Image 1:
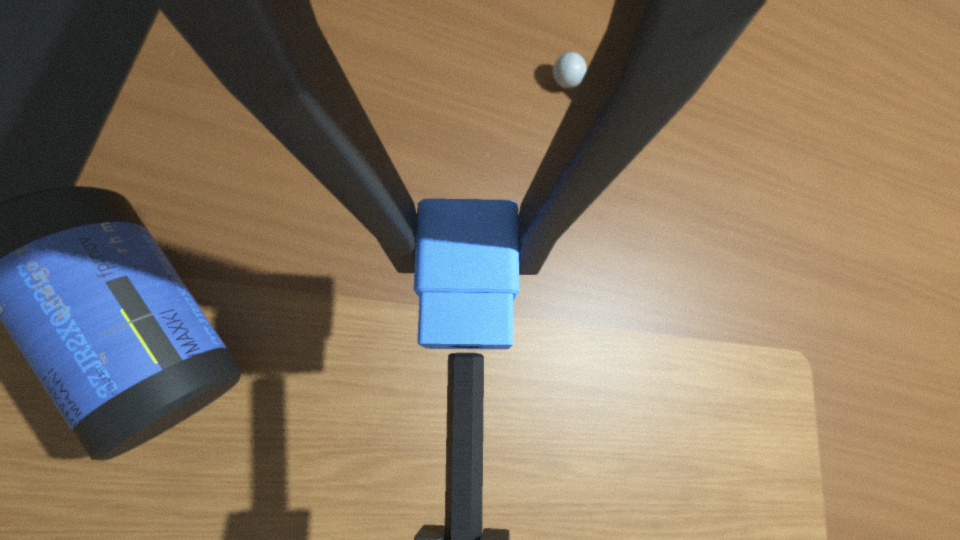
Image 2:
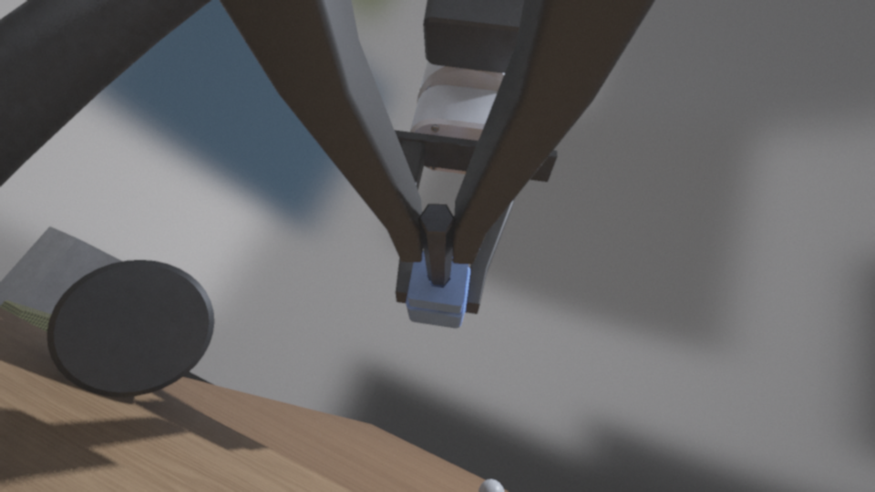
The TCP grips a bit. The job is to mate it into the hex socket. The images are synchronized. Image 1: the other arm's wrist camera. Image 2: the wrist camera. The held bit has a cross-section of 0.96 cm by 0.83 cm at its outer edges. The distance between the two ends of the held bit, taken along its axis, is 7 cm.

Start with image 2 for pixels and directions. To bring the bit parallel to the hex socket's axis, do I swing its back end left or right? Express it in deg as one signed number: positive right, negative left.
0.9

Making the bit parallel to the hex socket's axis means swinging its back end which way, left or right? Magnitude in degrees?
Right, 0.9°

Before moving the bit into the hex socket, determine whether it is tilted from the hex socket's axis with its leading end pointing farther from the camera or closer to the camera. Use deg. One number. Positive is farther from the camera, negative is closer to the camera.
7.4

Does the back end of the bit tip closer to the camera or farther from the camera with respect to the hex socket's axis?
Closer

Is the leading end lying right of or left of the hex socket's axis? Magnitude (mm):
0 mm

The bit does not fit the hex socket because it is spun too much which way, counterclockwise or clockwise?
counterclockwise

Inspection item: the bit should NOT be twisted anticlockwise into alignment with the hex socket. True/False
True

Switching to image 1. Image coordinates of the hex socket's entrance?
x=466, y=346

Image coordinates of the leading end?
x=465, y=353

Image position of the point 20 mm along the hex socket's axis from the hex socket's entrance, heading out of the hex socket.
x=464, y=426

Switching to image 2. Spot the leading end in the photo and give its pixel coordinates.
x=439, y=275

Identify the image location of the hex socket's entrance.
x=438, y=277

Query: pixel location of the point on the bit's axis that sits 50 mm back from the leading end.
x=437, y=240

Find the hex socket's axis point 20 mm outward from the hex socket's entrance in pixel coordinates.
x=439, y=259

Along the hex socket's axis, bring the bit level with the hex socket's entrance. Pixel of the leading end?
x=438, y=276

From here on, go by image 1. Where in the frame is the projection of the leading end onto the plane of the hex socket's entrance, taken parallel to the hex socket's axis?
x=466, y=346

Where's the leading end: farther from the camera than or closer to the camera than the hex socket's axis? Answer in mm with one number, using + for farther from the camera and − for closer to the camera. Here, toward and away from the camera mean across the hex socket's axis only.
0

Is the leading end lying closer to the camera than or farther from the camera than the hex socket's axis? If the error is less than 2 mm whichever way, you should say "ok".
ok
